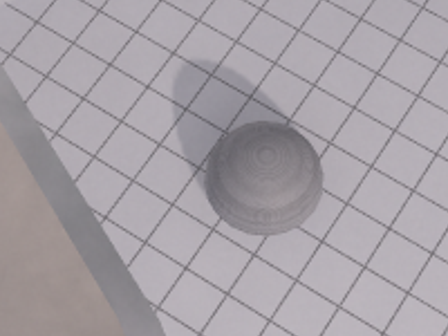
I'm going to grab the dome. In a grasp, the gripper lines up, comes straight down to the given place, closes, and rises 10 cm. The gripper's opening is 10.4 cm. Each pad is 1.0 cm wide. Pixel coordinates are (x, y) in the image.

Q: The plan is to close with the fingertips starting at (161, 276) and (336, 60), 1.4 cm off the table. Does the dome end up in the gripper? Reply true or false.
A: false
